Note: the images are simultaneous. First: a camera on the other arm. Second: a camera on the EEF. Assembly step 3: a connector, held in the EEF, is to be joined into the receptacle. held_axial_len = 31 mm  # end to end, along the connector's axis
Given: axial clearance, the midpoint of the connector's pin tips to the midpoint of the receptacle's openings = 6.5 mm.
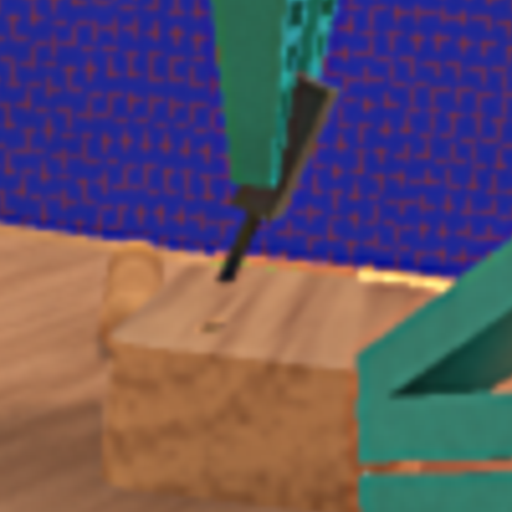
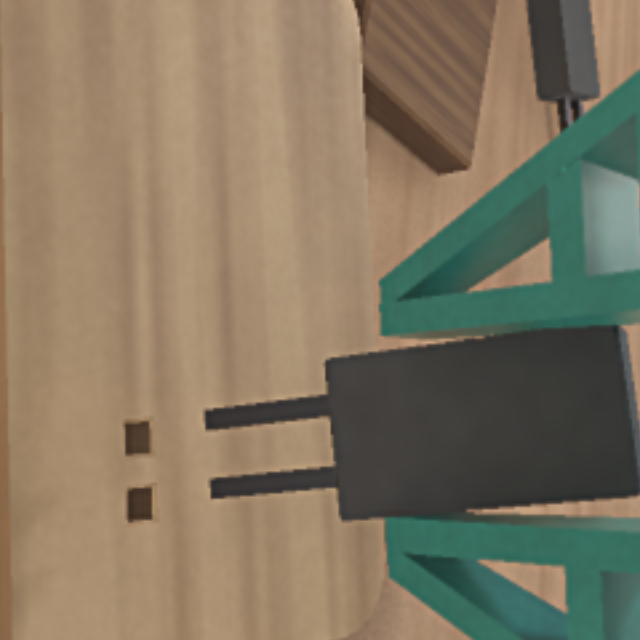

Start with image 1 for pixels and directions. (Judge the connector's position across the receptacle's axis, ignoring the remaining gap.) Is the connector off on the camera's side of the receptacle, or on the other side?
the other side
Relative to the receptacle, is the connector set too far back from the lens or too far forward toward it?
Too far back from the lens, 1.0 mm.
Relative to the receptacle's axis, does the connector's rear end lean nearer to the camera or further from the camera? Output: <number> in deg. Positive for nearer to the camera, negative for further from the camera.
-1
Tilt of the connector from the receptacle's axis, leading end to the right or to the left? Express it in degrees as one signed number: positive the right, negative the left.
-20
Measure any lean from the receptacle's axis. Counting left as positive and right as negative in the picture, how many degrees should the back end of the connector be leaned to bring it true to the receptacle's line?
20°
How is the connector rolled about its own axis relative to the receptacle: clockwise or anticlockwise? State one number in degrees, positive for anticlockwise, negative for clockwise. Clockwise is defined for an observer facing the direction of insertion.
-2
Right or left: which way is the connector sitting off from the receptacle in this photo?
right
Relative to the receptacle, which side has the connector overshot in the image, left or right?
Right
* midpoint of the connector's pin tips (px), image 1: (225, 280)
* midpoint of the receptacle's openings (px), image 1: (210, 325)
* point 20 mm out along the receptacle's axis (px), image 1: (221, 185)
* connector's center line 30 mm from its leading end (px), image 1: (313, 85)
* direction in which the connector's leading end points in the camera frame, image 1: [-0.41, 0.90, 0.15]
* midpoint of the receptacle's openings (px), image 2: (141, 471)
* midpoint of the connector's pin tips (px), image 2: (211, 454)
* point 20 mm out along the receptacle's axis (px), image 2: (340, 473)
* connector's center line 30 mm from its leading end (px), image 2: (623, 408)
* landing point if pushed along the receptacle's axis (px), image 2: (154, 454)
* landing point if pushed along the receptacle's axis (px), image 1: (221, 325)
